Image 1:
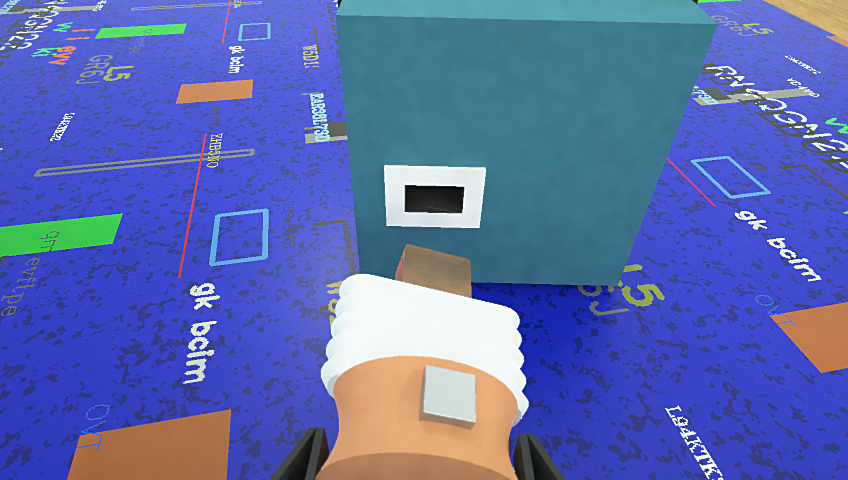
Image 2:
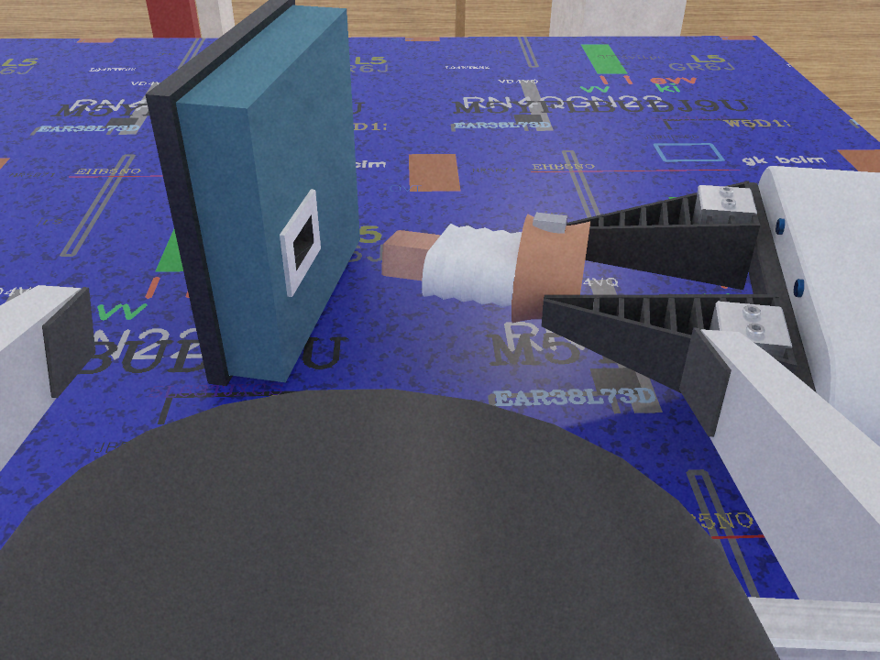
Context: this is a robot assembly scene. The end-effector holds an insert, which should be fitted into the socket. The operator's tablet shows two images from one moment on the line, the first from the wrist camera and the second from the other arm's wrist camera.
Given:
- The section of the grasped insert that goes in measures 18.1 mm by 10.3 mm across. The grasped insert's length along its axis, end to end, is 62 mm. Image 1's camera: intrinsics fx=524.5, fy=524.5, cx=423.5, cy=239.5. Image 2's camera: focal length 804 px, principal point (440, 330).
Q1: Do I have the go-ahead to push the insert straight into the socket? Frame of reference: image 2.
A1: Not yet. Twist the insert 15 deg counterclockwise, as seen from its back end. Then guide it straight in.
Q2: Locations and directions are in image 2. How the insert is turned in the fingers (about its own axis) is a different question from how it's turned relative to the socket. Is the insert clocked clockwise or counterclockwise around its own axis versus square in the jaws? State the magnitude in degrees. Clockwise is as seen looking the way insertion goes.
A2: Clockwise, 15 deg
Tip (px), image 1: (433, 263)
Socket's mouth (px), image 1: (433, 199)
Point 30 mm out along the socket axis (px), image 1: (433, 267)
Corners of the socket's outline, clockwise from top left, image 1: (404, 184), (464, 186), (462, 213), (404, 212)
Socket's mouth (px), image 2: (303, 242)
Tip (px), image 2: (389, 252)
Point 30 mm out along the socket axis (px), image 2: (393, 252)
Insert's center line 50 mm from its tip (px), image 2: (544, 271)
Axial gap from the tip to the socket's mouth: 28.5 mm
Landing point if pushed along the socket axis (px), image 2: (303, 242)
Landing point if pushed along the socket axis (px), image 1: (433, 200)
